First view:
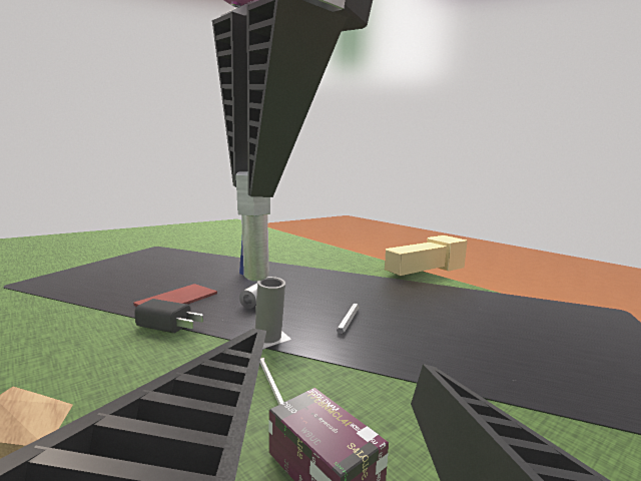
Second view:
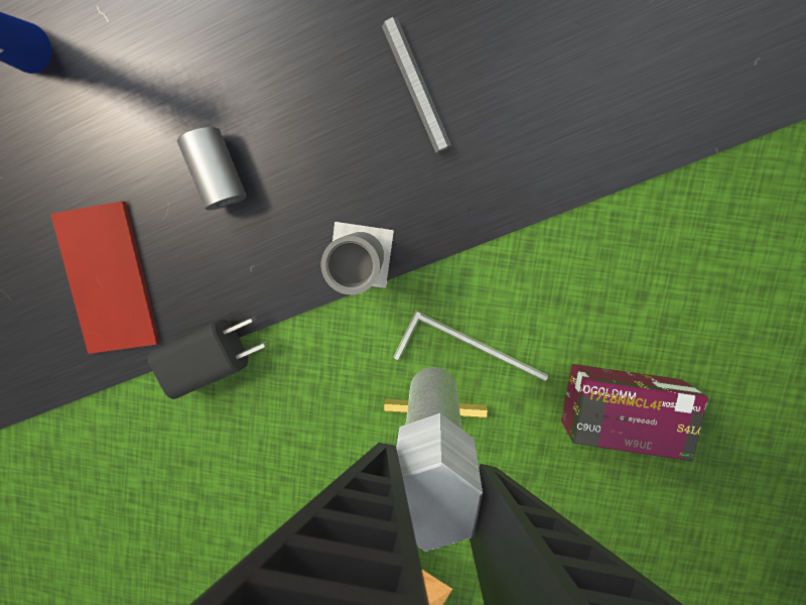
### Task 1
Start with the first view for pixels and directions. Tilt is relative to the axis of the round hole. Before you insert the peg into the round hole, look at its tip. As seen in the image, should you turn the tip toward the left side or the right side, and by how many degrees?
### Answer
The left side, 5 degrees
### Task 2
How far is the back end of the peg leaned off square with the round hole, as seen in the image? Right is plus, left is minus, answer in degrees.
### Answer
-5°
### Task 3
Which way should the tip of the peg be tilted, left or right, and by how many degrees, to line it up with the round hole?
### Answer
Left, 5 degrees
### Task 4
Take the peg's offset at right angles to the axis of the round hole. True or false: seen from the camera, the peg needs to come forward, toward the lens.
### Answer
False
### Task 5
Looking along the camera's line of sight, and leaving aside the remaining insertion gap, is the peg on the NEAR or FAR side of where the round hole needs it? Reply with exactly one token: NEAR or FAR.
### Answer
NEAR
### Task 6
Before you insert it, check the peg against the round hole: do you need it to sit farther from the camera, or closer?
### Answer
Farther
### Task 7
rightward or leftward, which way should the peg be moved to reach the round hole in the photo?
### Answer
rightward
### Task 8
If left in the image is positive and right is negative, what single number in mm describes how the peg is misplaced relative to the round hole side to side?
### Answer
+10 mm
